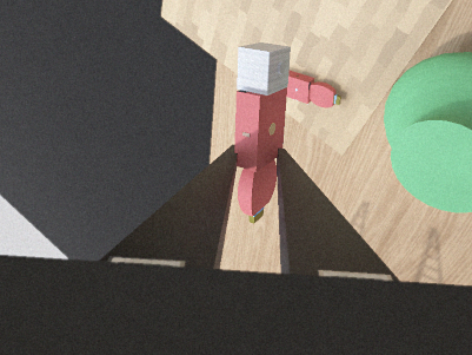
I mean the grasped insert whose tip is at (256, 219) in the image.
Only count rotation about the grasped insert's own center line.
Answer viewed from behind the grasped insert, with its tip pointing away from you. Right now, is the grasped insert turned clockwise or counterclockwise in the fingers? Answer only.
clockwise
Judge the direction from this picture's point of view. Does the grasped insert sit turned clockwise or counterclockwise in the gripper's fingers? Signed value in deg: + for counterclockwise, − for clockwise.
-30
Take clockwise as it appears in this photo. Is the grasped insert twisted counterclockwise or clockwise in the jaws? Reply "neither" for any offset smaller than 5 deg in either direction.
clockwise
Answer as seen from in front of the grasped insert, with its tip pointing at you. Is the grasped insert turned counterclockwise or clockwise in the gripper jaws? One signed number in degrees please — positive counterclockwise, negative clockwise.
30
